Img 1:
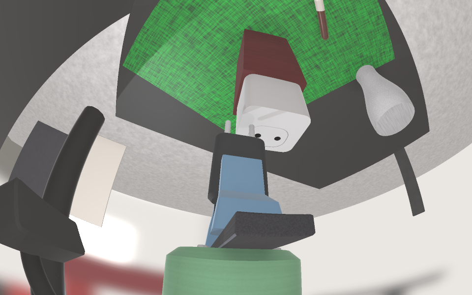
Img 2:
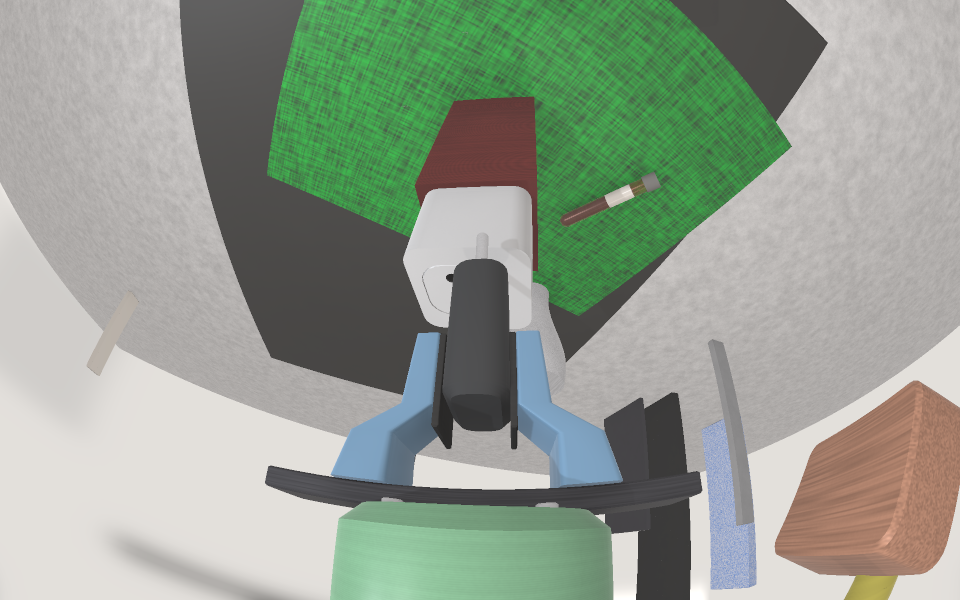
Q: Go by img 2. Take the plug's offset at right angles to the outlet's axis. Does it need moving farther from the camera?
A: Yes.

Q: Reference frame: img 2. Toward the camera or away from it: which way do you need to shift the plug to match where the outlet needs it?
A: Away

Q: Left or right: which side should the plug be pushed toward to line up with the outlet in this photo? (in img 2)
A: left

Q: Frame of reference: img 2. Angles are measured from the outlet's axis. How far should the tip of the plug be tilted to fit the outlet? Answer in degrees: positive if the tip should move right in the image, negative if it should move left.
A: +4°

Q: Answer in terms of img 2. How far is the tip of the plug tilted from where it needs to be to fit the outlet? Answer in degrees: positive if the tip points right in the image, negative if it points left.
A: -4°

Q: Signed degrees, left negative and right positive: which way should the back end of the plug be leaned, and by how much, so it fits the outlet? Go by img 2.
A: -4°
